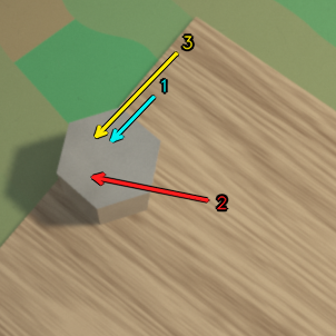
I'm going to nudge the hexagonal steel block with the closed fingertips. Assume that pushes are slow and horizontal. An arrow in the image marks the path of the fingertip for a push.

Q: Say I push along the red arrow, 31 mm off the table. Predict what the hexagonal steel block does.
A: It slides, and turns clockwise by about 50° (seen from above).
